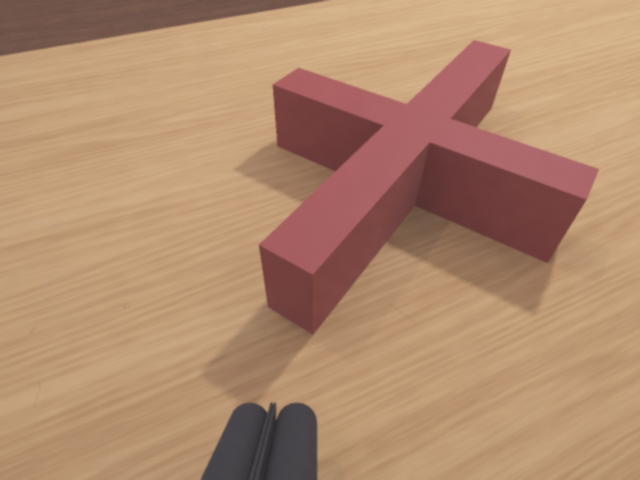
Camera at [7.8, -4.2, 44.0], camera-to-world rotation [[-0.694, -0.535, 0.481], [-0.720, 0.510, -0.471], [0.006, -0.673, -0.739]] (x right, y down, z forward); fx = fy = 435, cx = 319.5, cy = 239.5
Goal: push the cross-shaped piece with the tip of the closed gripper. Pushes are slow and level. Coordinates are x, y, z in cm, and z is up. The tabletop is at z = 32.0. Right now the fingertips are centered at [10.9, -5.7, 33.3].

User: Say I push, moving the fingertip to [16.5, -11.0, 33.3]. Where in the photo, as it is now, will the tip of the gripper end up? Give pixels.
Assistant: [285, 215]

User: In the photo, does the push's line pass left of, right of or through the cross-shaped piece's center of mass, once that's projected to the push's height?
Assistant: Left of it

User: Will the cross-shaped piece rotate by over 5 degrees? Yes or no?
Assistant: Yes
